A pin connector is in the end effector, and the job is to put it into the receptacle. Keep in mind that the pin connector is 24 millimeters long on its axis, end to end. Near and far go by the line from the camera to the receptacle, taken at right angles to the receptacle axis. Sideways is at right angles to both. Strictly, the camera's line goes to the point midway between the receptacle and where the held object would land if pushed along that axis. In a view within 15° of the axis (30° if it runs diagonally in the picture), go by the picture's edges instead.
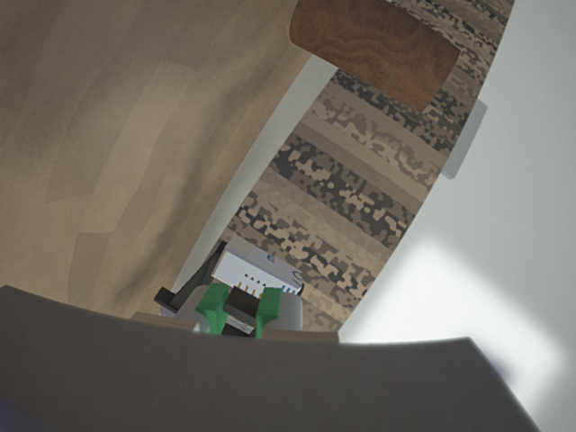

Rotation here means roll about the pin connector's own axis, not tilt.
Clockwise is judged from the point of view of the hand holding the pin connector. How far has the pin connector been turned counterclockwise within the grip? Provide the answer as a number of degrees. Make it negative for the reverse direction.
-27

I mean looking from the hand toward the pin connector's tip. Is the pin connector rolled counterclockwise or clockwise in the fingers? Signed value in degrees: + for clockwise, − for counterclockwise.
27

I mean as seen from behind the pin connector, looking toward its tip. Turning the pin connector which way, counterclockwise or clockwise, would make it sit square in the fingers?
Counterclockwise

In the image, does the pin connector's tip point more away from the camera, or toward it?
Away
